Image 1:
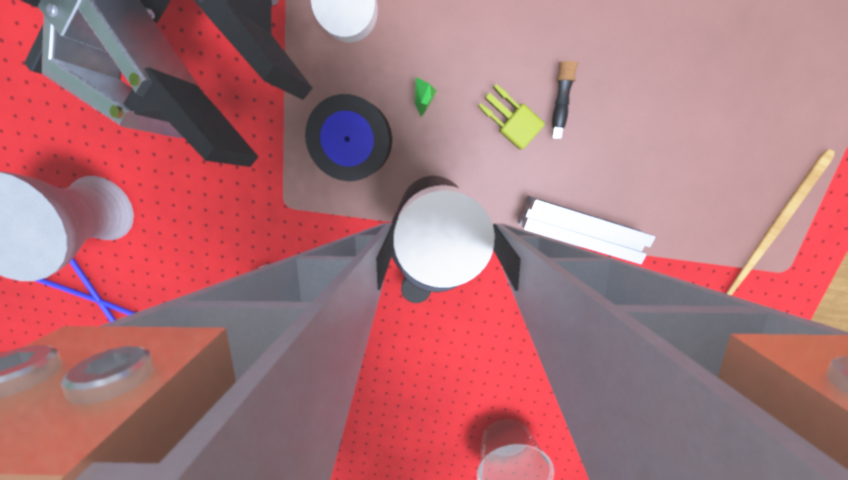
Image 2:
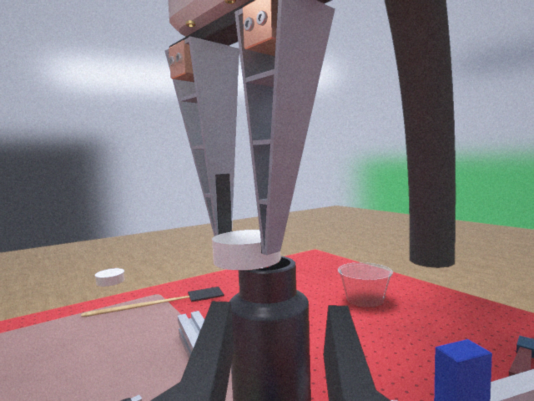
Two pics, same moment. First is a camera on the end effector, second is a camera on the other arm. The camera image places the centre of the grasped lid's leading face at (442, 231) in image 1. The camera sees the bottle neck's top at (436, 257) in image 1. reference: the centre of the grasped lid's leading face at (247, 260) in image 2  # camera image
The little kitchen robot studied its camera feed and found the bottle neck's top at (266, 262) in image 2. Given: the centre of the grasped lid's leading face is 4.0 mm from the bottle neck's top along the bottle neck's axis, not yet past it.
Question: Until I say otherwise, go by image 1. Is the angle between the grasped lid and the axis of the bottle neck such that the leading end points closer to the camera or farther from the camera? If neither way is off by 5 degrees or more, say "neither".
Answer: neither

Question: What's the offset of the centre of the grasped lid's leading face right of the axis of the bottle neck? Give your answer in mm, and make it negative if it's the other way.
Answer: 3

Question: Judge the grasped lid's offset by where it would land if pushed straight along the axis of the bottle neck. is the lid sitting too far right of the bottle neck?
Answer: yes

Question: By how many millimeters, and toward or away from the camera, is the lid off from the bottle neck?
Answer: 12 mm toward the camera.
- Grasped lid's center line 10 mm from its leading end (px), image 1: (443, 238)
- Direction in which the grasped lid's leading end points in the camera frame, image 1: [-0.01, -0.29, 0.96]
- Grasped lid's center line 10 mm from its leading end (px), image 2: (246, 242)
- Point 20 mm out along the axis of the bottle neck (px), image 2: (265, 228)
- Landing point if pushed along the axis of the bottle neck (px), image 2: (247, 267)
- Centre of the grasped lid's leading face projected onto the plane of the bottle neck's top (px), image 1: (441, 228)

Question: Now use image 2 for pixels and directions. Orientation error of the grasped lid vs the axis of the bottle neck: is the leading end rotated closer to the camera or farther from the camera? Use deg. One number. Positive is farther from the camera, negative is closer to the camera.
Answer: -1
